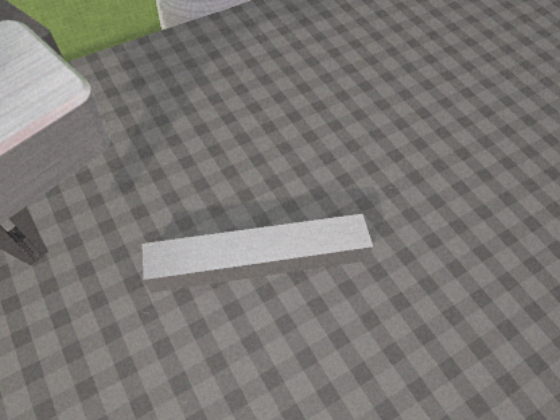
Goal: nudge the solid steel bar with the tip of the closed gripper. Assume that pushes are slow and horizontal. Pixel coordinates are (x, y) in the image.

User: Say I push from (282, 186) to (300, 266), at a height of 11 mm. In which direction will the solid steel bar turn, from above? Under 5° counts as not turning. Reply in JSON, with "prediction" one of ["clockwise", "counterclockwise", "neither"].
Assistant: {"prediction": "clockwise"}
